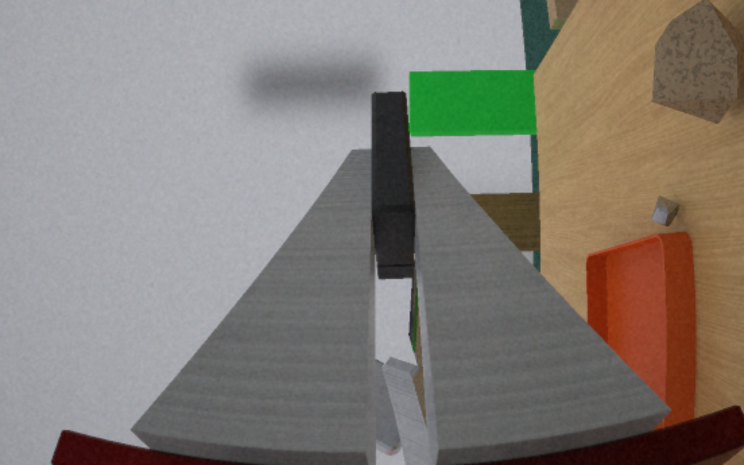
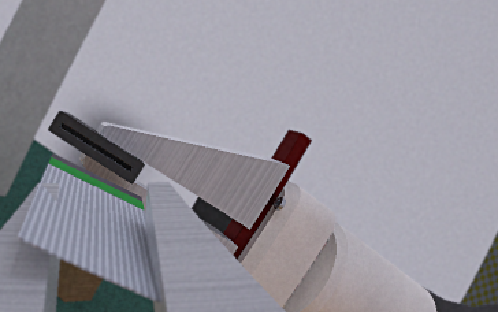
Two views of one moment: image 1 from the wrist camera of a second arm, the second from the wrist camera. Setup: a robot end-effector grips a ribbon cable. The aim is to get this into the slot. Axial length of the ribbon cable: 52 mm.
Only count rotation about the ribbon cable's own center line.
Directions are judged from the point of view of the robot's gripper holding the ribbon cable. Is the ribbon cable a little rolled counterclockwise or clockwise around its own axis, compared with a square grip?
clockwise
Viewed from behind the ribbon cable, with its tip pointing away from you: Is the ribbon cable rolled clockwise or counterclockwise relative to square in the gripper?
clockwise
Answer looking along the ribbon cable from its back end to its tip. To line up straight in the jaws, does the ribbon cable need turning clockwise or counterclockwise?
counterclockwise
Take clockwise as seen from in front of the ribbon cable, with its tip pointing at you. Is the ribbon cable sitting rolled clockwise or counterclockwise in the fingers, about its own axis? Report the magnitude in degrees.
counterclockwise, 28°
